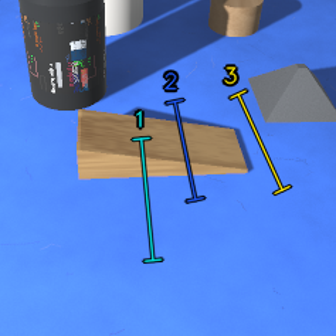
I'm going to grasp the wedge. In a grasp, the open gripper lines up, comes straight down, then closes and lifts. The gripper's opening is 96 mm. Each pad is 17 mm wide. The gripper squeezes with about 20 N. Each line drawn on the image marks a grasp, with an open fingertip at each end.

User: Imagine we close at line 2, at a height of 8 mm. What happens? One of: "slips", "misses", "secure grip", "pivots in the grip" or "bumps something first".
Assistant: secure grip
